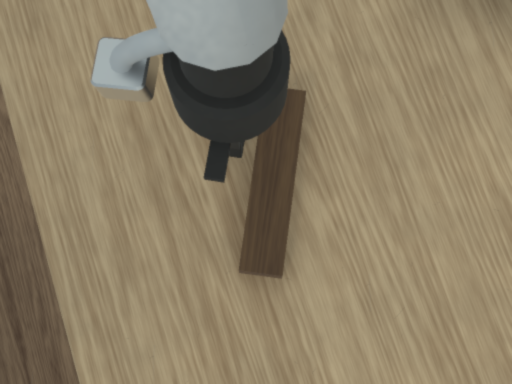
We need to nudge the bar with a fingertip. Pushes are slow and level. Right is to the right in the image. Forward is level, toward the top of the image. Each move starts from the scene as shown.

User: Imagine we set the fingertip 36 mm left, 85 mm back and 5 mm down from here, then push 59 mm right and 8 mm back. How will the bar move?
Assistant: It slides, and turns counterclockwise by about 15° (seen from above).

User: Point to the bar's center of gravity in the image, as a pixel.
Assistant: (273, 180)

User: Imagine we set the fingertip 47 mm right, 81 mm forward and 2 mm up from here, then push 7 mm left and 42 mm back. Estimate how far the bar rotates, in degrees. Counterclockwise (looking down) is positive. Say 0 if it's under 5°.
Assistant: 0

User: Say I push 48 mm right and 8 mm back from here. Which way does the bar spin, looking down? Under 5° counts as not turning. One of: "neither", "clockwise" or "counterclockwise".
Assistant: clockwise

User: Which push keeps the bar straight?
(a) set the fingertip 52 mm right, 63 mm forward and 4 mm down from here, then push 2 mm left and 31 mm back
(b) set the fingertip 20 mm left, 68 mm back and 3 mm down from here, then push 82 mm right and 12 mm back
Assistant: (a)

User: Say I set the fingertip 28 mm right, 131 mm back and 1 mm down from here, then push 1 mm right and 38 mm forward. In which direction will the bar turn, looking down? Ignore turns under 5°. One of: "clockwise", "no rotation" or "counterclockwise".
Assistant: no rotation
